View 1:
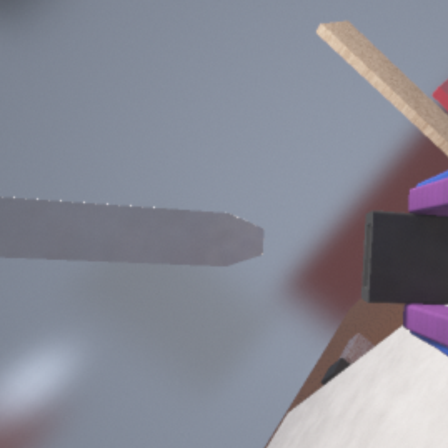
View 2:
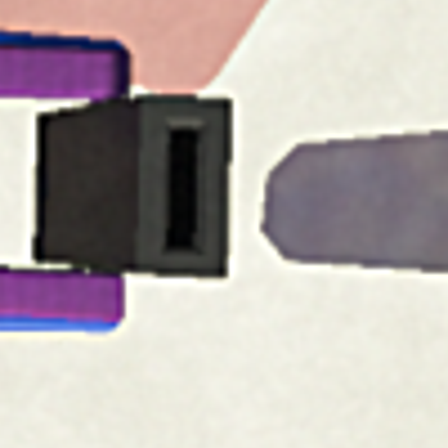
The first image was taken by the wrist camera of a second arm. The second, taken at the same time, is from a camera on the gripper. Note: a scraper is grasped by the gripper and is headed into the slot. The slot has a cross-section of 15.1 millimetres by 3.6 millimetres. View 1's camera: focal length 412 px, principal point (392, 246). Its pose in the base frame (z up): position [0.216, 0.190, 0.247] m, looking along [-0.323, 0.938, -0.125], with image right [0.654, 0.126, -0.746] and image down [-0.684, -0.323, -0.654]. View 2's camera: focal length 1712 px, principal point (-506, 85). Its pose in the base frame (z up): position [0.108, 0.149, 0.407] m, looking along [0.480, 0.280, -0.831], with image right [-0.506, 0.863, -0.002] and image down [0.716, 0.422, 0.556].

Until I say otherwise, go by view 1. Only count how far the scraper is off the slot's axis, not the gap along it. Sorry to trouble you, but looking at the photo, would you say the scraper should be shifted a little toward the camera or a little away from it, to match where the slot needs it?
away
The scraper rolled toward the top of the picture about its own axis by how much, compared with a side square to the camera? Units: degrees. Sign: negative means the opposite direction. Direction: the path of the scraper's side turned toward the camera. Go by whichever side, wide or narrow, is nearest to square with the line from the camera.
-4
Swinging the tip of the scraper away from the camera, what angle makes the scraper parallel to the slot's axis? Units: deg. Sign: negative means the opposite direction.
-1
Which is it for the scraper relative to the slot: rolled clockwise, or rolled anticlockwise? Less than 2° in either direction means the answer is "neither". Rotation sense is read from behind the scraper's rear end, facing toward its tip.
clockwise
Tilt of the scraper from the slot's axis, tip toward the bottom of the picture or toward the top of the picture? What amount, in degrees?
0°
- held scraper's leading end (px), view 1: (263, 241)
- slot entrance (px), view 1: (367, 256)
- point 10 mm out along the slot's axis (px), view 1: (327, 254)
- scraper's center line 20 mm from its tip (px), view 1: (172, 236)
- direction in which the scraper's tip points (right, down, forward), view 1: [0.97, 0.06, 0.25]
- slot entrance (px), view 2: (185, 186)
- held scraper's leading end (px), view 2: (265, 203)
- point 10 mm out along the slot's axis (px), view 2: (217, 185)
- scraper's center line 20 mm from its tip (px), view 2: (350, 202)
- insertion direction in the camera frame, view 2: [0.01, 0.07, 1.00]
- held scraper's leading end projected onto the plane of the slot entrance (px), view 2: (176, 203)
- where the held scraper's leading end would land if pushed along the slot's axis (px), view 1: (368, 247)
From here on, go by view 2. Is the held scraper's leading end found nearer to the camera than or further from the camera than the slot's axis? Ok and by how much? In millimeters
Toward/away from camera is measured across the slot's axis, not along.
1.2 mm nearer
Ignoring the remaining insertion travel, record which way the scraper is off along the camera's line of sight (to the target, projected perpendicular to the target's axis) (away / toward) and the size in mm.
Toward, 1.2 mm
